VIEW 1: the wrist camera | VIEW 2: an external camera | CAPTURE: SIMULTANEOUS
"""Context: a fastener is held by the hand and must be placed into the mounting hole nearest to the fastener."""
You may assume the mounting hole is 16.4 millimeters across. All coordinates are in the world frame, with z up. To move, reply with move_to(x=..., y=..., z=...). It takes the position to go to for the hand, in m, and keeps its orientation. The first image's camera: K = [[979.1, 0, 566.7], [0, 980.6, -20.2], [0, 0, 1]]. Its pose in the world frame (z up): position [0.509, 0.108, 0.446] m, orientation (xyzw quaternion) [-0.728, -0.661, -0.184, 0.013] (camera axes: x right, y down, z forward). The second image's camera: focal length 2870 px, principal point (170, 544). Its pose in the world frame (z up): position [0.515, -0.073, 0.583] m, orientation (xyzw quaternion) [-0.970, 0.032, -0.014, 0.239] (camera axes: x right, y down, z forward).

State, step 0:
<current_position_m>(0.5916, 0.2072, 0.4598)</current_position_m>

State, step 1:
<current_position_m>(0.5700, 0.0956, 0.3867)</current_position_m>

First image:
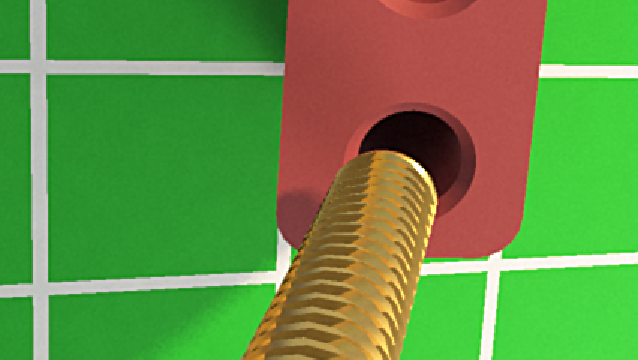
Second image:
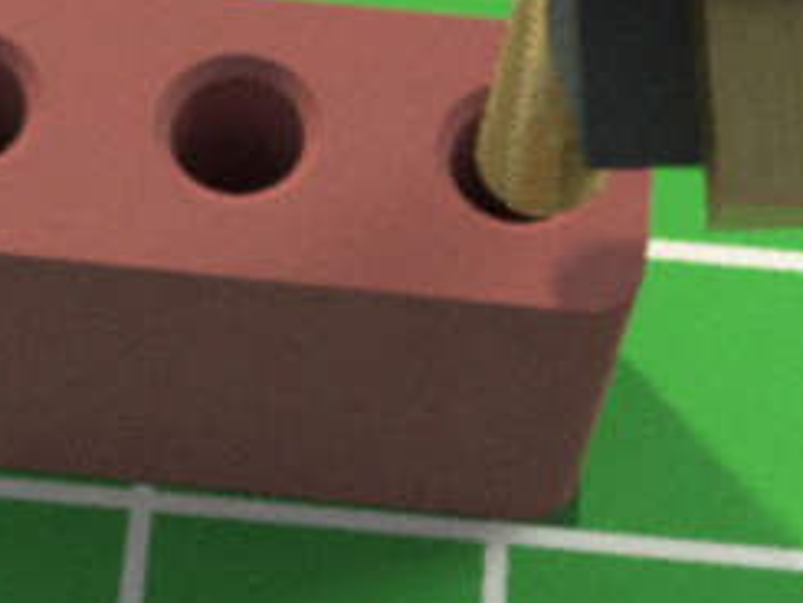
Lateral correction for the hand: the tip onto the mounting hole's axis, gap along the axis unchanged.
move_to(x=0.5686, y=0.0999, z=0.3871)
